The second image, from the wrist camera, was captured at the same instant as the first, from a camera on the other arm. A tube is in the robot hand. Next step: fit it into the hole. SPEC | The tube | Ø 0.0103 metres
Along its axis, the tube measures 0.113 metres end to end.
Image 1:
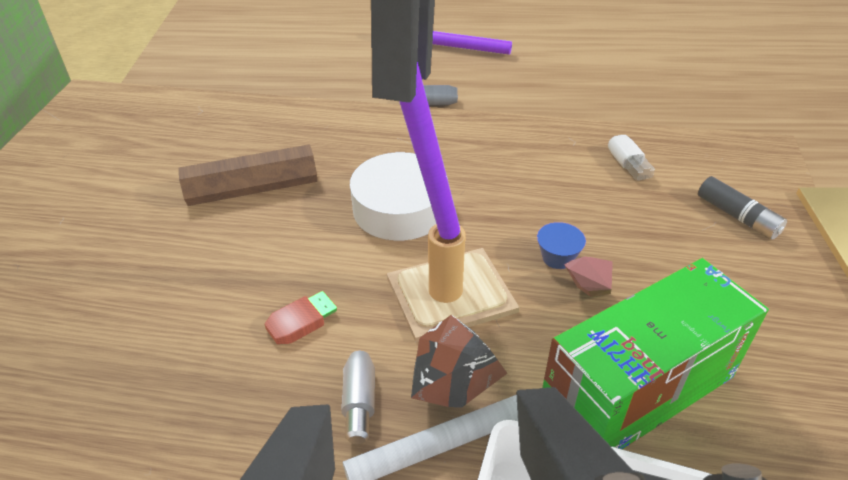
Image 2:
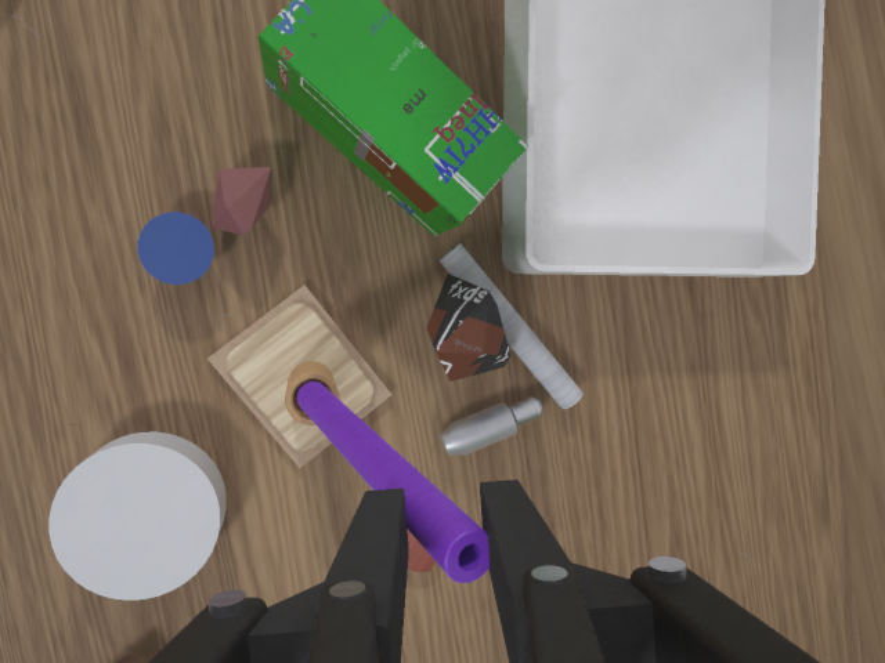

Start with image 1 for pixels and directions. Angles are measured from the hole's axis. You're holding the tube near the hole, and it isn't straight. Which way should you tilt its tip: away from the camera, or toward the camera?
toward

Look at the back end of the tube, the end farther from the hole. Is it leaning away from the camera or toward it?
Toward it

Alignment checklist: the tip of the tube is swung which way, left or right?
right

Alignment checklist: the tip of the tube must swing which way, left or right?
left

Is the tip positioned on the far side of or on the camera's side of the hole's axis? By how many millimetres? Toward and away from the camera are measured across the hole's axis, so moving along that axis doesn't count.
camera's side, 0.3 mm
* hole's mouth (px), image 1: (446, 233)
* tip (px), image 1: (449, 230)
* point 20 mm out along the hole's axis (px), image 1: (447, 202)
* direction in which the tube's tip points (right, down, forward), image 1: [0.19, 0.57, 0.80]
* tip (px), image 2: (312, 396)
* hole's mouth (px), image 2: (312, 399)
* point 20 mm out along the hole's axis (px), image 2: (313, 409)
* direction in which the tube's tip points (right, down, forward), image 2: [-0.43, -0.17, 0.89]
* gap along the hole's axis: 2.5 mm
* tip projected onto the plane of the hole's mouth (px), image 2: (312, 395)
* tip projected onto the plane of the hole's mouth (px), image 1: (449, 234)

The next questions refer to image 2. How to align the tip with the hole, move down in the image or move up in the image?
down

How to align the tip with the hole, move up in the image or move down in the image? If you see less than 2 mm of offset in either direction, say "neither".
neither
